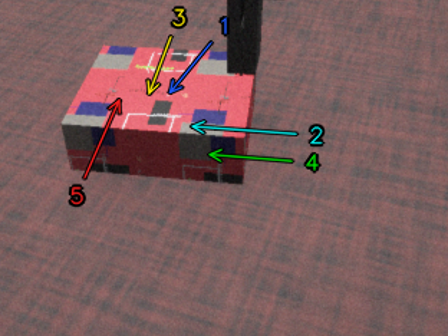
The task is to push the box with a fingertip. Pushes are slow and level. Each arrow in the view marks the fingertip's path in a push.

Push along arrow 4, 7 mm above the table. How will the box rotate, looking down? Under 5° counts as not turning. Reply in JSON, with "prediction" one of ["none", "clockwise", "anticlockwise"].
{"prediction": "clockwise"}
